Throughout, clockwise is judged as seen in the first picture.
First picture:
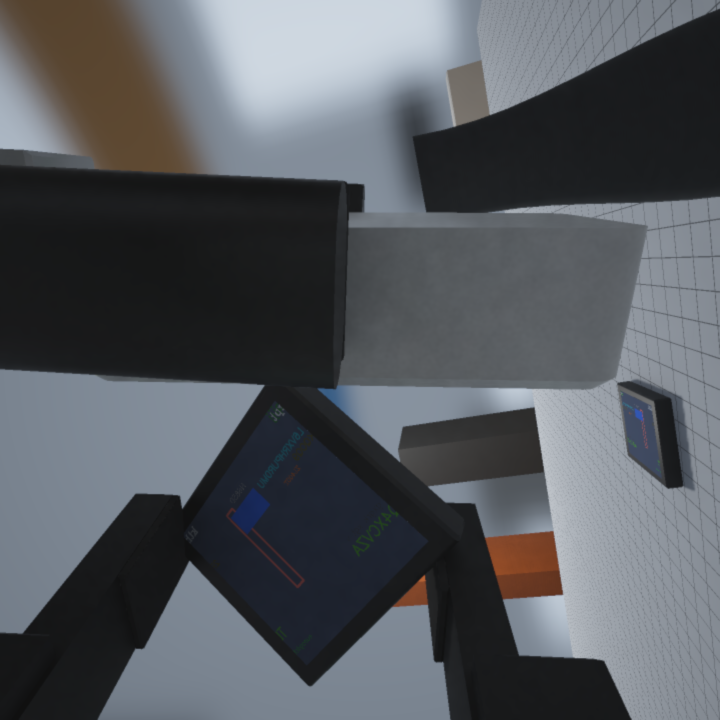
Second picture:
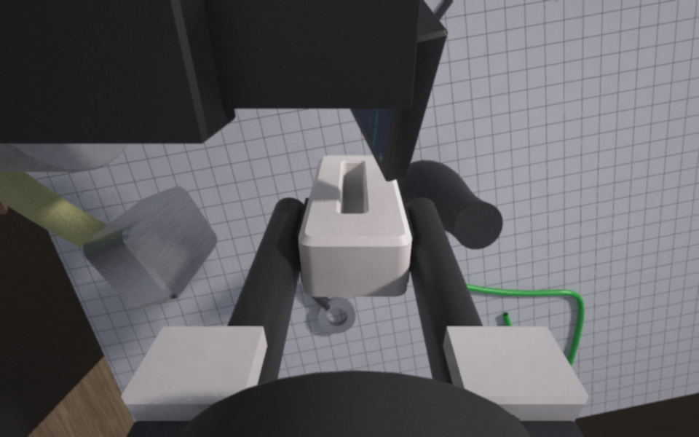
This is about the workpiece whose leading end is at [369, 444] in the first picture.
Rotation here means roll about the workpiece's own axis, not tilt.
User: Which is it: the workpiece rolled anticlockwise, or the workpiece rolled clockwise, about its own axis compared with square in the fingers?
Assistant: clockwise
